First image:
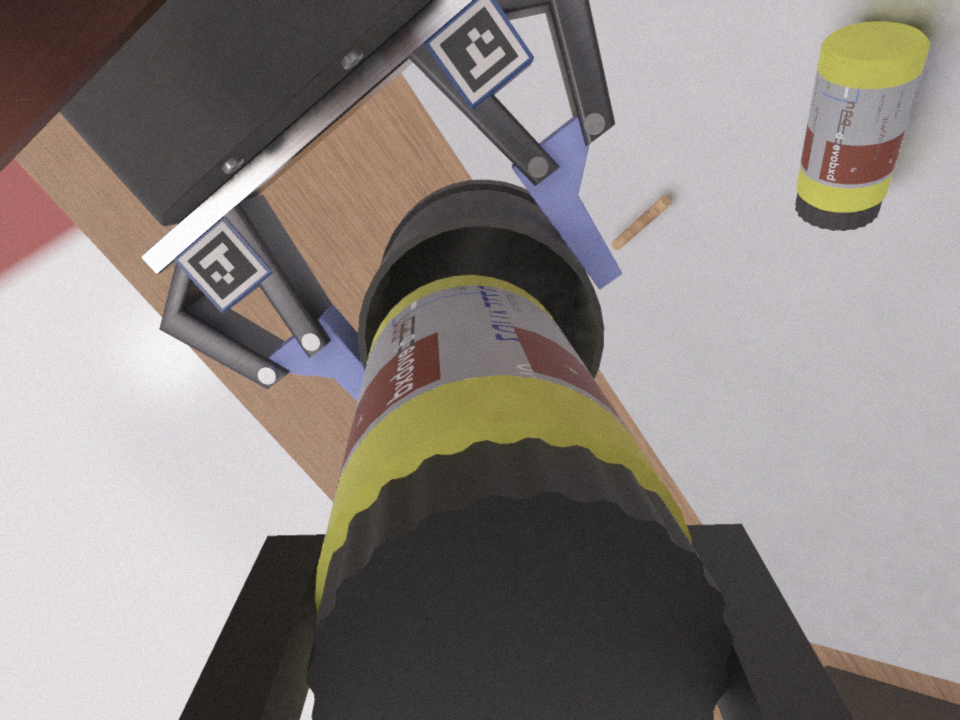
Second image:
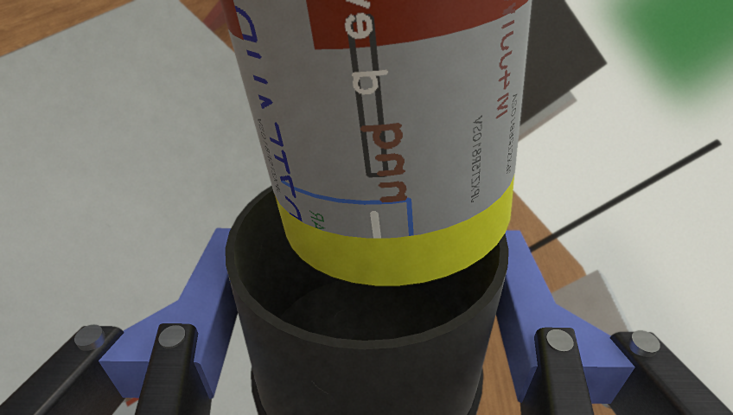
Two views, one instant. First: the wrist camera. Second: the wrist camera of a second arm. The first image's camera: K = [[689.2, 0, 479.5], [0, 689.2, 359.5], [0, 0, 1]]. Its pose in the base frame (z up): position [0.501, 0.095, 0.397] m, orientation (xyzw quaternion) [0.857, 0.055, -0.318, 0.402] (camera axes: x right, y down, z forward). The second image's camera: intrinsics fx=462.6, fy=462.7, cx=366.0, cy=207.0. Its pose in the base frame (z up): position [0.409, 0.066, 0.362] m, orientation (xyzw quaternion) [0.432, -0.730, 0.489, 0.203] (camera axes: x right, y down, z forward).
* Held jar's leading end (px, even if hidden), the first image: (468, 371)
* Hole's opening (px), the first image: (480, 341)
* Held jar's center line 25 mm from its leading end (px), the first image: (475, 412)
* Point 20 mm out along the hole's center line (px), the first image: (479, 375)
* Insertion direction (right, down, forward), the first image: [0.01, -0.38, 0.93]
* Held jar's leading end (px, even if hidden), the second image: (395, 211)
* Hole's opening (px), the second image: (366, 232)
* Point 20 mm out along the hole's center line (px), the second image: (366, 150)
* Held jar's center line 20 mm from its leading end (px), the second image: (387, 126)
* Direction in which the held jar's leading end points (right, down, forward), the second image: [0.11, 0.80, 0.59]
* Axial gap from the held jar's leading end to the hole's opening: 3.5 mm
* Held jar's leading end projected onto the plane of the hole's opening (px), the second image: (394, 223)
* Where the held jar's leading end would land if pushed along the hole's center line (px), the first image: (468, 365)
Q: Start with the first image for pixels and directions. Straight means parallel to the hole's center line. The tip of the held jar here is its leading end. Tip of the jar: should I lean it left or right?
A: Right.
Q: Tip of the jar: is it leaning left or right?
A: Left.
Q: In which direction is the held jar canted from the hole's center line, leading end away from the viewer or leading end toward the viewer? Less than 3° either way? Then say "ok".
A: Away
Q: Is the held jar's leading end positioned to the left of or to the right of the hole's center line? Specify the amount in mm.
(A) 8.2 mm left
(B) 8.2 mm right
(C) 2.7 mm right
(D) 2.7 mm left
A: D
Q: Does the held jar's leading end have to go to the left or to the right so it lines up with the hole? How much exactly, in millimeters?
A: 2.7 mm right
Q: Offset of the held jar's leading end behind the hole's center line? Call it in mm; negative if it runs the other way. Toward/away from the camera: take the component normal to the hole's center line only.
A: +6.2
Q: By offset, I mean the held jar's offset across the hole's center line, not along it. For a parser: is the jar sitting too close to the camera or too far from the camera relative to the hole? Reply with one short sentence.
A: It is too far from the camera.
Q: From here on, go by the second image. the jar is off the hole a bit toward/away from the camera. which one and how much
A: away, 3.2 mm
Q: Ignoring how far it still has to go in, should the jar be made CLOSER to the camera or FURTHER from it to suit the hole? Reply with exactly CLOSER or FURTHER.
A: CLOSER
